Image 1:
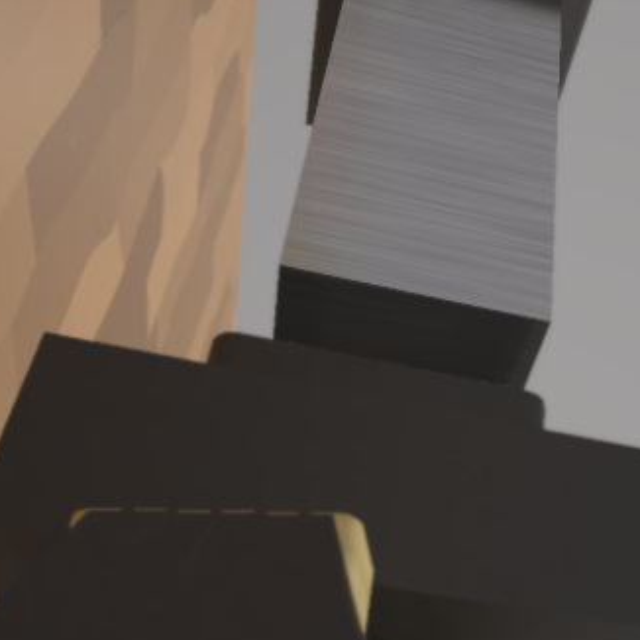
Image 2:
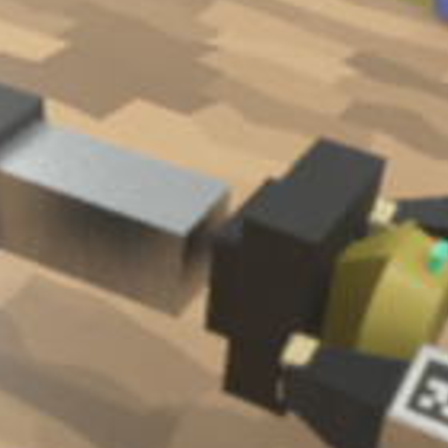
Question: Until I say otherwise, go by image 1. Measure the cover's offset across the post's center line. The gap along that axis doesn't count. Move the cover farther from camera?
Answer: No
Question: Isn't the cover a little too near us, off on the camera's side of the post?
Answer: No
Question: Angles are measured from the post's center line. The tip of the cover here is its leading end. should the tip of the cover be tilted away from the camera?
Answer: no
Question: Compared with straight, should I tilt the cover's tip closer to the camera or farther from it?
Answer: Closer to the camera.
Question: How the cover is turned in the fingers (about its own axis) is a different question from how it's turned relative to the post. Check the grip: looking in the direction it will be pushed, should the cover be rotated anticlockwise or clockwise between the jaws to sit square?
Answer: It should be rotated anticlockwise between the jaws.
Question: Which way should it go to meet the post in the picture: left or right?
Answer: Right
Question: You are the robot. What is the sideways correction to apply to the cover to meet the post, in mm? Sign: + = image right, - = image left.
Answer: +1.9 mm
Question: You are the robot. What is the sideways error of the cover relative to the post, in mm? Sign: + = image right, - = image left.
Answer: -1.9 mm
